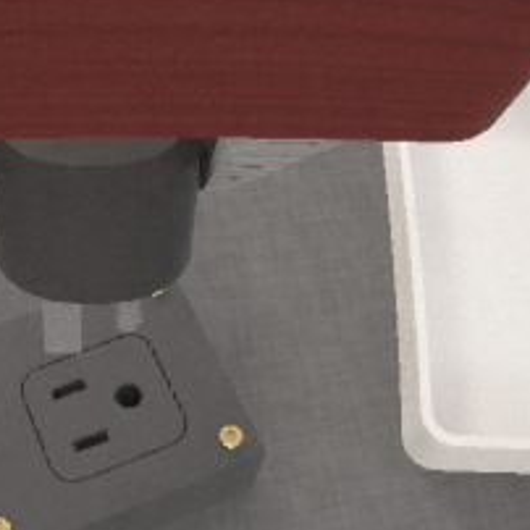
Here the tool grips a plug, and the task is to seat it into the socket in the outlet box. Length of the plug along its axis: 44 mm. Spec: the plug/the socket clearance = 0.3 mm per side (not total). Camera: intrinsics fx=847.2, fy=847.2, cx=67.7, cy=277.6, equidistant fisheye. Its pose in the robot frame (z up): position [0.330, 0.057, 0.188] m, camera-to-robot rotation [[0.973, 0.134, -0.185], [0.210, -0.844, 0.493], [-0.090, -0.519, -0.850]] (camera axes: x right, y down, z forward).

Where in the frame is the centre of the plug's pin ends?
(93, 323)

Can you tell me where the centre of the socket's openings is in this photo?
(102, 405)

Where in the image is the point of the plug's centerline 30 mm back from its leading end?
(92, 189)

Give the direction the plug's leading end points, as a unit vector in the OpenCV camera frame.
[0.02, 0.73, 0.69]

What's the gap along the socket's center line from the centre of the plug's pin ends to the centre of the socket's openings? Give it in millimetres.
30.1 mm

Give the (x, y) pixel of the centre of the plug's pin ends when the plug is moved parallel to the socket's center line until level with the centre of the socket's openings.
(102, 391)

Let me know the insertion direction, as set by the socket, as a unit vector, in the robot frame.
[0.00, 0.00, -1.00]

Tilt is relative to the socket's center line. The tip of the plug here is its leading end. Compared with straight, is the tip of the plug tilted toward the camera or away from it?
The tip is tilted 15° toward the camera.

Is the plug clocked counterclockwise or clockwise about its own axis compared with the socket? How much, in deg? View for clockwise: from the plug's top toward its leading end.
clockwise, 21°

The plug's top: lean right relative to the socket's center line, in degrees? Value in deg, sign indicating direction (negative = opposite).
5

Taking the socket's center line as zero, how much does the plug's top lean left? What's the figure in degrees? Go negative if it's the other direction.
-5

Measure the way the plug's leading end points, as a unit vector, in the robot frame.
[-0.01, -0.27, -0.96]

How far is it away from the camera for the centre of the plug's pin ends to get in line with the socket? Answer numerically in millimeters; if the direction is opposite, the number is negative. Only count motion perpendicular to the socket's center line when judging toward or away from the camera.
-3.2

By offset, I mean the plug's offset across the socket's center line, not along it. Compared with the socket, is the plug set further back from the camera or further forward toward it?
Further back
